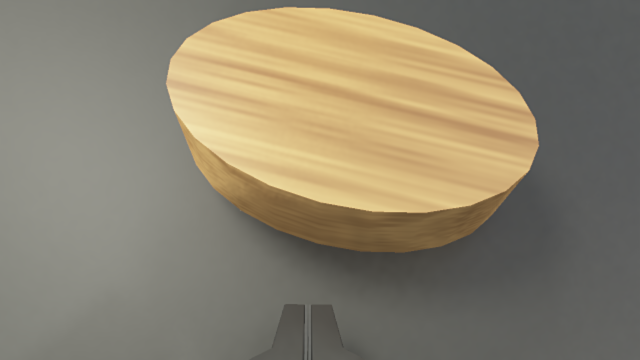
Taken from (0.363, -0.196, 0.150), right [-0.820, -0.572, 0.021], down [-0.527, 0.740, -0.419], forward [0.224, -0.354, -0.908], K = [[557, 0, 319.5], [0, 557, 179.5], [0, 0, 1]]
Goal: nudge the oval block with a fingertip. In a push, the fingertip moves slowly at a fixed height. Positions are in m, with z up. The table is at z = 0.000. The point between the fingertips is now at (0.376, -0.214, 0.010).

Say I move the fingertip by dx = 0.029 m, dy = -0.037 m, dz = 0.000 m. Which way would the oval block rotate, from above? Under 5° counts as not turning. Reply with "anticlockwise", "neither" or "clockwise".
clockwise

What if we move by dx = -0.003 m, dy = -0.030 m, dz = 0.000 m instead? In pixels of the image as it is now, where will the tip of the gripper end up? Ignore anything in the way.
(382, 247)

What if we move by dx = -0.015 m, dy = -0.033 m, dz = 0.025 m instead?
(450, 234)
